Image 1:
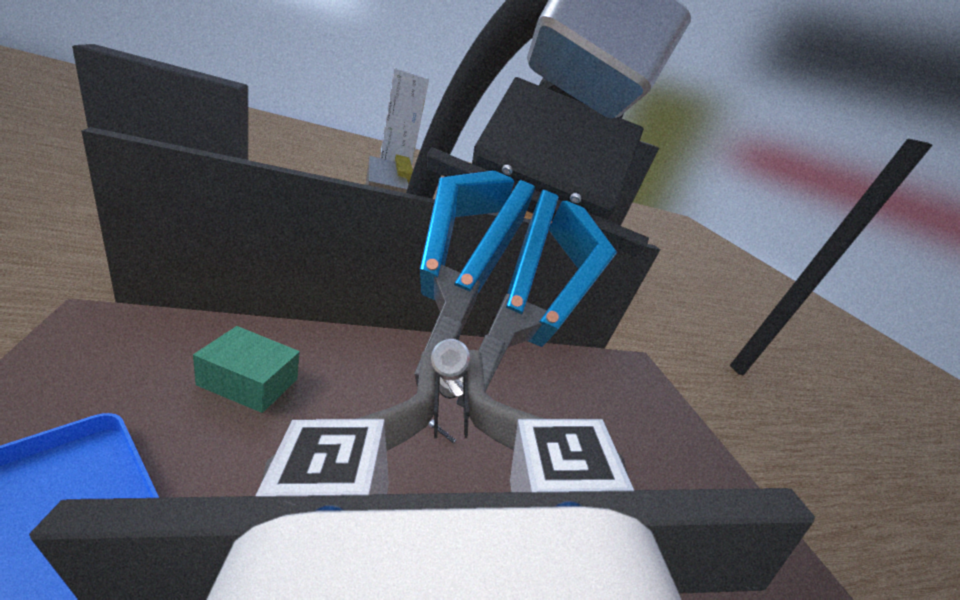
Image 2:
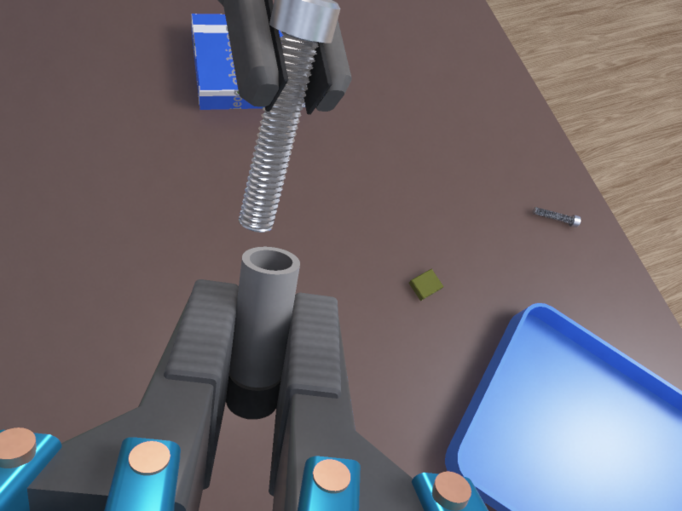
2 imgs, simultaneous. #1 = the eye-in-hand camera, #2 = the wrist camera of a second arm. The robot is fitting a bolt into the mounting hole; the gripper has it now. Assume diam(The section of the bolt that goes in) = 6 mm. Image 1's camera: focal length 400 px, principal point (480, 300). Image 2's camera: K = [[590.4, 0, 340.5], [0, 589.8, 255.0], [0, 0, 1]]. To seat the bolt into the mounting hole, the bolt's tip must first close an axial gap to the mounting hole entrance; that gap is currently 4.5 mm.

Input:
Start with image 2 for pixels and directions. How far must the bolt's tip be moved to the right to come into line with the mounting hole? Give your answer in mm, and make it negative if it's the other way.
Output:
3.4
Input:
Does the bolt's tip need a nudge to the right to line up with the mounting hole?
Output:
yes
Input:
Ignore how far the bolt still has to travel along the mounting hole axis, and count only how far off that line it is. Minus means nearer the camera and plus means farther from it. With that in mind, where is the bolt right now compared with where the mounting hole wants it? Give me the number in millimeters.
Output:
+3.5 mm
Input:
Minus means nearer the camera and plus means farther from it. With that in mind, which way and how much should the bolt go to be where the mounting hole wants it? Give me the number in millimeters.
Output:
-3.5 mm
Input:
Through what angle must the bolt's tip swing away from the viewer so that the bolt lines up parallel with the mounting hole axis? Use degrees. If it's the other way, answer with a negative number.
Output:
-1
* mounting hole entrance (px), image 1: (452, 374)
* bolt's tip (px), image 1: (457, 386)
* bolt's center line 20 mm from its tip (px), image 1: (454, 372)
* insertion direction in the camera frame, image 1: [-0.09, 0.34, 0.94]
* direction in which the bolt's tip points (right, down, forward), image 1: [0.00, 0.39, 0.92]
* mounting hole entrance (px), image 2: (271, 260)
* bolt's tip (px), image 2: (255, 224)
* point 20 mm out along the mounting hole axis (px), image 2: (287, 145)
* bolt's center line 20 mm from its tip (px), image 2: (282, 110)
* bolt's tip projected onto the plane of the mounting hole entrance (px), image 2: (252, 248)
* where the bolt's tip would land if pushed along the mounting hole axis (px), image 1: (457, 388)
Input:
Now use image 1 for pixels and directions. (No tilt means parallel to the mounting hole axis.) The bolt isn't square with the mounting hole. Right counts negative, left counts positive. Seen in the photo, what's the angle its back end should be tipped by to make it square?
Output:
-5°
